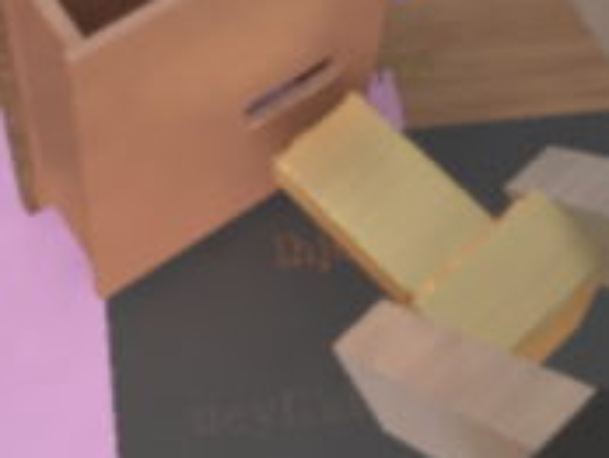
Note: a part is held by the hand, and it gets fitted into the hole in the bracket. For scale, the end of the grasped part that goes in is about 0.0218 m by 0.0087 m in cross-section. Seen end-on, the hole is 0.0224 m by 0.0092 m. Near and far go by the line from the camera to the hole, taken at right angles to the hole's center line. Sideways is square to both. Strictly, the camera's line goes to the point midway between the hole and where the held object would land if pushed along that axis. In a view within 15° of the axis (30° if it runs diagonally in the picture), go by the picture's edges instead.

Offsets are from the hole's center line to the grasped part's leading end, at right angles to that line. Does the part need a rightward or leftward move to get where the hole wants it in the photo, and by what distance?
Rightward, 2.0 mm

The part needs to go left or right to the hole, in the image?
Right

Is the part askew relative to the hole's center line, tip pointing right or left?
left

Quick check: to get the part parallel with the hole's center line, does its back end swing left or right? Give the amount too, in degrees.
left, 7°

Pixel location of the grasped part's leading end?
(312, 131)

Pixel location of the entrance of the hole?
(293, 91)

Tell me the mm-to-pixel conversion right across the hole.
5.2

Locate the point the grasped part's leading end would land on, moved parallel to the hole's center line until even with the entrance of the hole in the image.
(285, 98)

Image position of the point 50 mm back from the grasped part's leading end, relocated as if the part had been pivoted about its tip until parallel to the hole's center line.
(489, 351)
